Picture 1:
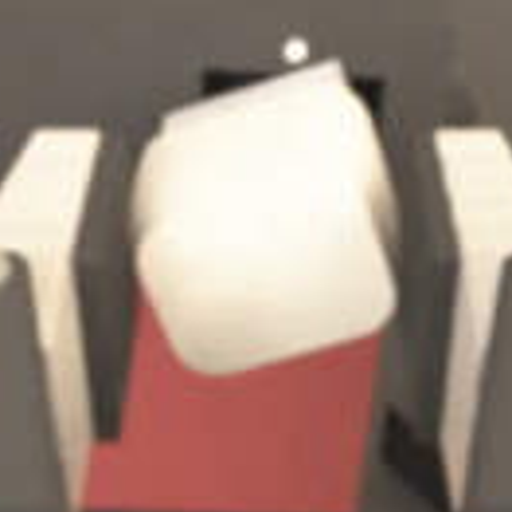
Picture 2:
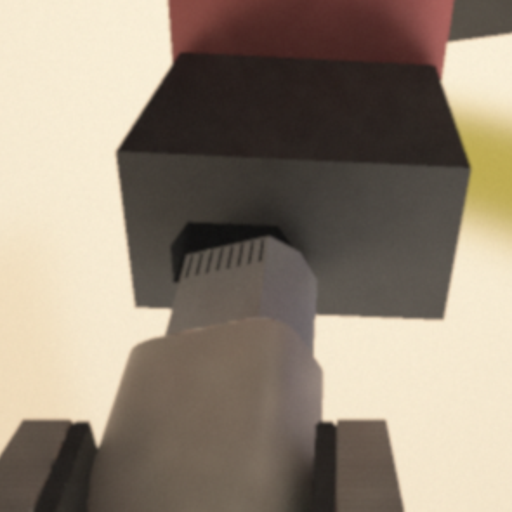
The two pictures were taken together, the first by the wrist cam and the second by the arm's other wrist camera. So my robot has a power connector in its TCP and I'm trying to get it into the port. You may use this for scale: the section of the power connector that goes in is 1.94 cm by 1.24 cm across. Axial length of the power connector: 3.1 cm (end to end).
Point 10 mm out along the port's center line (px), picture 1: [291, 174]
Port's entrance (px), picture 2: [233, 255]
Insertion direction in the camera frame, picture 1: [0.00, -0.57, 0.82]

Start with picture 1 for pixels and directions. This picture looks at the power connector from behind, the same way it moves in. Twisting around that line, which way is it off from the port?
Counterclockwise.

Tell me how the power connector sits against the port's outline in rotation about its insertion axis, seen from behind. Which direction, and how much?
Counterclockwise, 22 degrees
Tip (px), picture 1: [269, 138]
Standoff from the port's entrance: 2.5 mm

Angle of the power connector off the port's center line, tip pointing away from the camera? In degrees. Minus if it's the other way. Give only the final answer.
8

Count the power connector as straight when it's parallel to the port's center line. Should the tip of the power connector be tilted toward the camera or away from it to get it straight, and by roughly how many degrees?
Toward the camera, 8°
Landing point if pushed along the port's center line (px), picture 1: [269, 126]
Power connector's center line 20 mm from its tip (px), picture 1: [268, 220]
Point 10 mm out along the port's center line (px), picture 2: [219, 313]
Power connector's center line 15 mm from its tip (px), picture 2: [226, 377]
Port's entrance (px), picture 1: [290, 126]
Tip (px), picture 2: [245, 268]
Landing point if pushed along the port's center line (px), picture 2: [247, 254]

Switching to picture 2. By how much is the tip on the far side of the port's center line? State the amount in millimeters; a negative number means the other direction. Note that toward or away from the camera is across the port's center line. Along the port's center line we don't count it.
-0.6

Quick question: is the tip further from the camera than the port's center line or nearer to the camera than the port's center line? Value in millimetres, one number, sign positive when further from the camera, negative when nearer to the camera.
-0.6

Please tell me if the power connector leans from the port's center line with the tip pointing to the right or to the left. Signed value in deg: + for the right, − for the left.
-2

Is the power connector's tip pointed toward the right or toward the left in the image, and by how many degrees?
Toward the left, 2°
